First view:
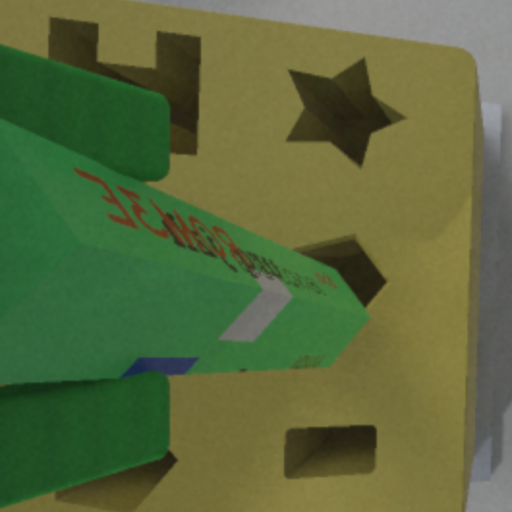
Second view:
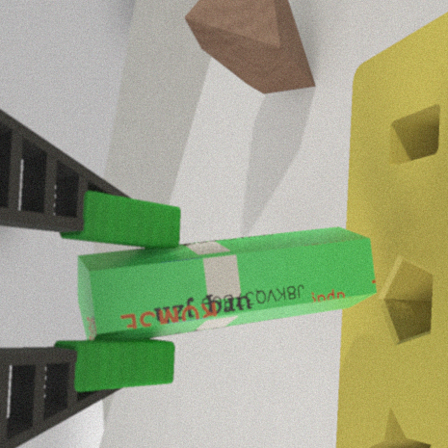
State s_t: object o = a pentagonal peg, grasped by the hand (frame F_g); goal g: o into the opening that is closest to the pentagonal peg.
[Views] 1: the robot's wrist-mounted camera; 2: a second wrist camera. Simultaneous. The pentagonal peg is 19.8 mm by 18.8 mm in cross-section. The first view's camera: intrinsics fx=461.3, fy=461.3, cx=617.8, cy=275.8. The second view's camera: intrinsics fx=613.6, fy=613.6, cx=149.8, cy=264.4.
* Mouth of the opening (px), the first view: [336, 280]
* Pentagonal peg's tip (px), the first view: [315, 318]
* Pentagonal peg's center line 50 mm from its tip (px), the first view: [83, 275]
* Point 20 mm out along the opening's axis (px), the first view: [300, 281]
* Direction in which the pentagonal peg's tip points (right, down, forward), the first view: [-0.19, 0.17, 0.97]
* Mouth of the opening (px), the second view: [405, 300]
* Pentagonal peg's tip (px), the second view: [351, 266]
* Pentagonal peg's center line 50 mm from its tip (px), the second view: [148, 293]
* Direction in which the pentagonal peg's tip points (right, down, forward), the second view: [0.96, -0.11, 0.27]
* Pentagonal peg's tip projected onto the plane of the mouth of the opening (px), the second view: [405, 270]
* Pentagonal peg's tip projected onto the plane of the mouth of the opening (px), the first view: [339, 312]
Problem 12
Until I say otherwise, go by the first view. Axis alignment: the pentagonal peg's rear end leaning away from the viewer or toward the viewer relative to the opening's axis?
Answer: Away
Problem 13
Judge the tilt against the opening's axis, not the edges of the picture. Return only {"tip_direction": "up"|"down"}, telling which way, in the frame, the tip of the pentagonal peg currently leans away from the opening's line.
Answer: {"tip_direction": "down"}
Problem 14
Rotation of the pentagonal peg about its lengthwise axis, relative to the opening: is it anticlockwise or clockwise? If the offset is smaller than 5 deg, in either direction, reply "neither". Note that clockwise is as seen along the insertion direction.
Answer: neither
